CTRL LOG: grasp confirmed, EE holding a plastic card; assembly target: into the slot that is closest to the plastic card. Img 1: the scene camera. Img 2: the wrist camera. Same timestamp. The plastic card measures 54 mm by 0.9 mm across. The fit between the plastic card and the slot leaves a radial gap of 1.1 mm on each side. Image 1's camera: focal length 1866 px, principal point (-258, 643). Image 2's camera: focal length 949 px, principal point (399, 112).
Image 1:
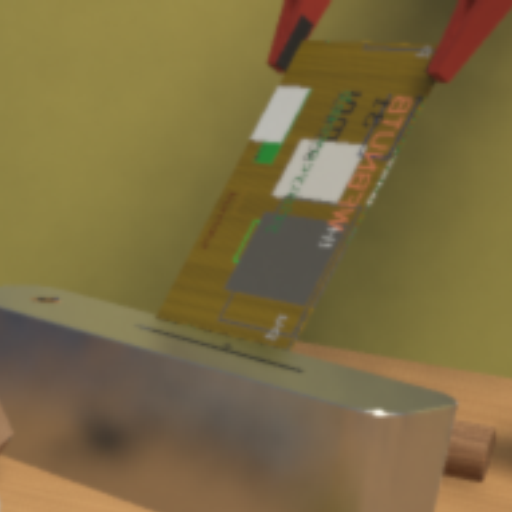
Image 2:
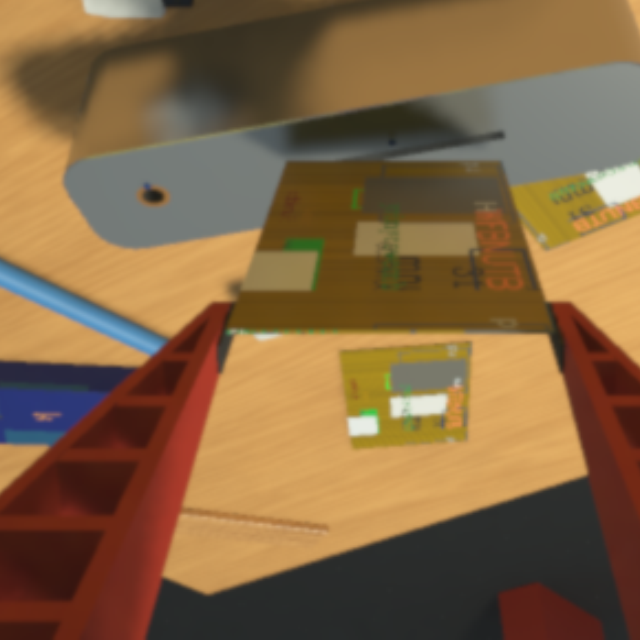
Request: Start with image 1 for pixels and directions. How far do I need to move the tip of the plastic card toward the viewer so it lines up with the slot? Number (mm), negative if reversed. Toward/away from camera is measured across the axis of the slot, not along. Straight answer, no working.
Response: +1.0
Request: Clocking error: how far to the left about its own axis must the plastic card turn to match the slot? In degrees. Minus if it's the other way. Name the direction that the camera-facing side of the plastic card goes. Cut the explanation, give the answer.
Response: -12
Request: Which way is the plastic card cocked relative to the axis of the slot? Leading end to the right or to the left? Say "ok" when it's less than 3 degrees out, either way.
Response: left
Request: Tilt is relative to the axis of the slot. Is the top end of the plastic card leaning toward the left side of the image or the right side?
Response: Right side
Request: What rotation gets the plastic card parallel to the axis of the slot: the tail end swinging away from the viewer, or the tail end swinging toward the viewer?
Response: toward
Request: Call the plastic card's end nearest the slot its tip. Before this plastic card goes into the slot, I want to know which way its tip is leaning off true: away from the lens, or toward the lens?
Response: Toward the lens
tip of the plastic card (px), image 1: (220, 333)
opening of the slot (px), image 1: (216, 347)
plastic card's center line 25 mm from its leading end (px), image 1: (264, 250)
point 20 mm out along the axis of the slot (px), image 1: (229, 273)
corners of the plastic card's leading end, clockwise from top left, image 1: (158, 318), (285, 348), (287, 350), (160, 320)
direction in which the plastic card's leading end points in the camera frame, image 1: [-0.46, 0.88, 0.07]
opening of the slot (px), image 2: (395, 153)
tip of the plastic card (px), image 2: (393, 162)
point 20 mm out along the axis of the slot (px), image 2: (400, 214)
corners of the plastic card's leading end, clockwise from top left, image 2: (291, 160), (495, 160), (495, 163), (291, 163)
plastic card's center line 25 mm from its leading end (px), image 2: (393, 198)
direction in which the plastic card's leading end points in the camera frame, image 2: [0.00, -0.28, 0.96]
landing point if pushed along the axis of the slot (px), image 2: (393, 151)
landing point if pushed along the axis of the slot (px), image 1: (217, 347)
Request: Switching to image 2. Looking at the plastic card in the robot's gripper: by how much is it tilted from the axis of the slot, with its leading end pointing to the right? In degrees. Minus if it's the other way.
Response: +2
